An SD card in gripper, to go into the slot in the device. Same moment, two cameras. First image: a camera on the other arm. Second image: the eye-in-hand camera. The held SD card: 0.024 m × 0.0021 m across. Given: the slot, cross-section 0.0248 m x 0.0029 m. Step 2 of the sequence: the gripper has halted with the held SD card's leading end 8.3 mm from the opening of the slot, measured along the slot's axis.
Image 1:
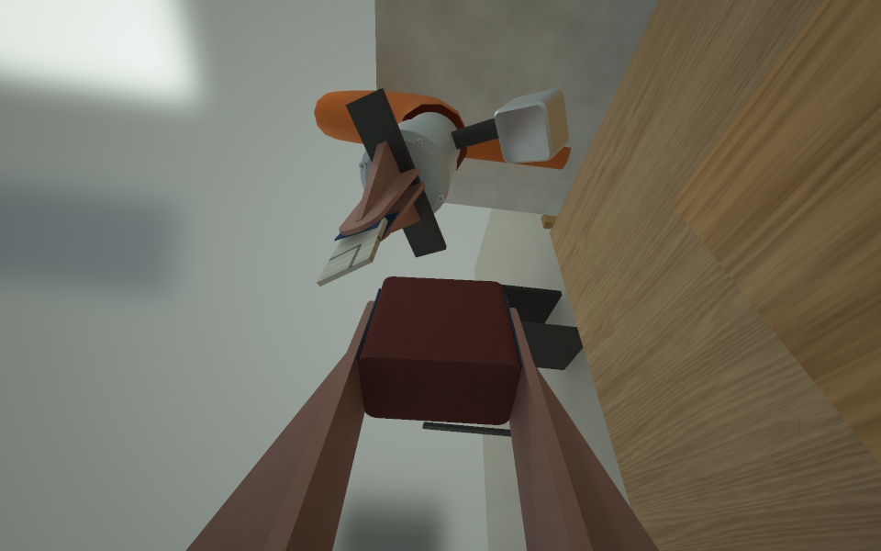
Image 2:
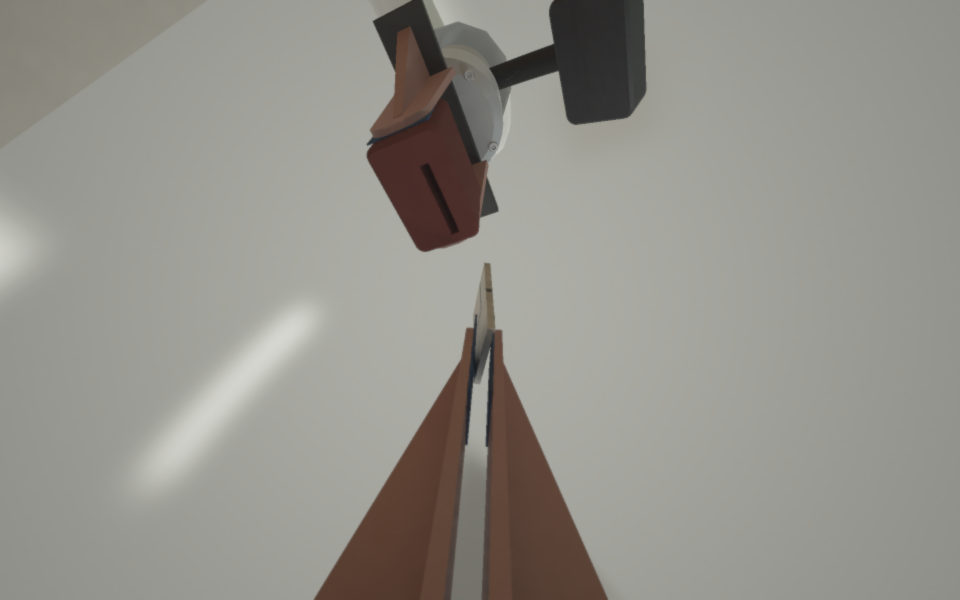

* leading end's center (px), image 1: (343, 272)
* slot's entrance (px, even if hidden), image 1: (433, 295)
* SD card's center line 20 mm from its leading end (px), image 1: (357, 244)
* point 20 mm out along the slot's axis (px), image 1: (436, 264)
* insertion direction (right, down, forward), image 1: [-0.05, 0.55, -0.84]
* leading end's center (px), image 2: (481, 290)
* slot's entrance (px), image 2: (440, 201)
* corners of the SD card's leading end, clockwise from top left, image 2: (484, 262), (490, 262), (478, 315), (472, 315)
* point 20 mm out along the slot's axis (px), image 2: (433, 231)
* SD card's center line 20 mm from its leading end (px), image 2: (482, 329)
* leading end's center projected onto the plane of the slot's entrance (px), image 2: (481, 276)
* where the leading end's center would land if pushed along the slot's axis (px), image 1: (336, 286)

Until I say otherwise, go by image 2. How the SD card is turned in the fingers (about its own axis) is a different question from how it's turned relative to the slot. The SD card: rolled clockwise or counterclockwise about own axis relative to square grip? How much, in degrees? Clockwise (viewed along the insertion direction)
7° clockwise

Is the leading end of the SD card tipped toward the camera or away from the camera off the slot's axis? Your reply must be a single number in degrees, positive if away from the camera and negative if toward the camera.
1

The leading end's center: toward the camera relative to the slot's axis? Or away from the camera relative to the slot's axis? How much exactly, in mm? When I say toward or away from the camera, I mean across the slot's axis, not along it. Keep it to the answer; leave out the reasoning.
28.3 mm away

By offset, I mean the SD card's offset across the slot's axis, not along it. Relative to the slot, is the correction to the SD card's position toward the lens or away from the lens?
Toward the lens

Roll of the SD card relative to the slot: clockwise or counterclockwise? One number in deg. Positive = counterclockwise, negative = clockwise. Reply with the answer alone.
-30

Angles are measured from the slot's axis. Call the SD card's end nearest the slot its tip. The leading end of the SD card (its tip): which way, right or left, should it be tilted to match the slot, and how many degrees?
Right, 2°

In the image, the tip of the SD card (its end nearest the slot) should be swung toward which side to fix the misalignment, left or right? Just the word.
right
